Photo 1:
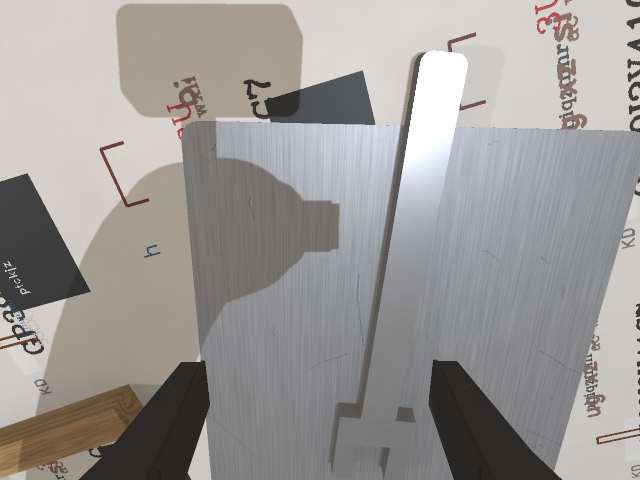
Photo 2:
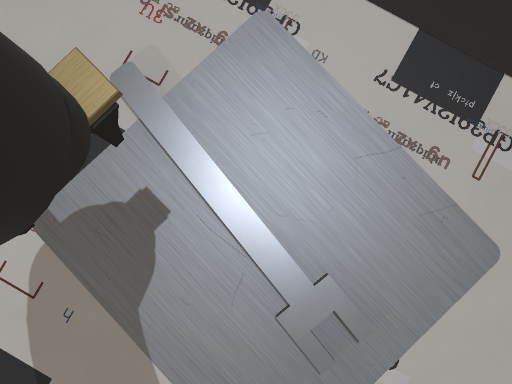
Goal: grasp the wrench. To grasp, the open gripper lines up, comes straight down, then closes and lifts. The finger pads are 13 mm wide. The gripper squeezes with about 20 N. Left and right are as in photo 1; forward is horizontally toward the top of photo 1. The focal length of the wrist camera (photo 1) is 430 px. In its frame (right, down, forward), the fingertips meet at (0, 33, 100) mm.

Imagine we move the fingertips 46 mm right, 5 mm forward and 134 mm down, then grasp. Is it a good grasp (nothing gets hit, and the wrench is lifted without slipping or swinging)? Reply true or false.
false
